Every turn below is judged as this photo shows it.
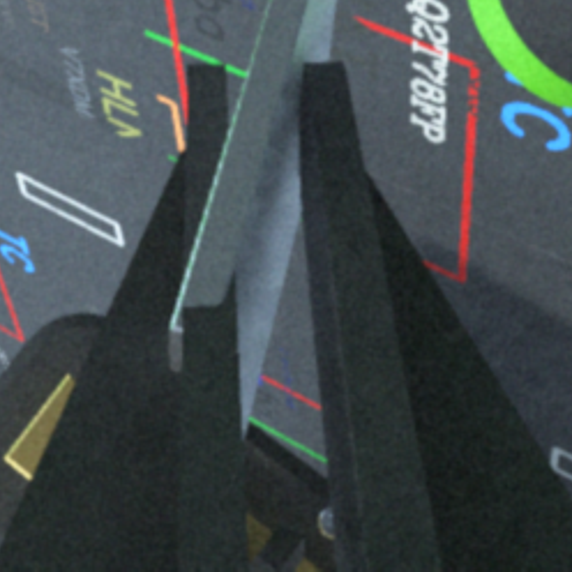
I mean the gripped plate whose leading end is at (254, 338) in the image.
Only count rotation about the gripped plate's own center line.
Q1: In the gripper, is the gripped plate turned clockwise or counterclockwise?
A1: clockwise
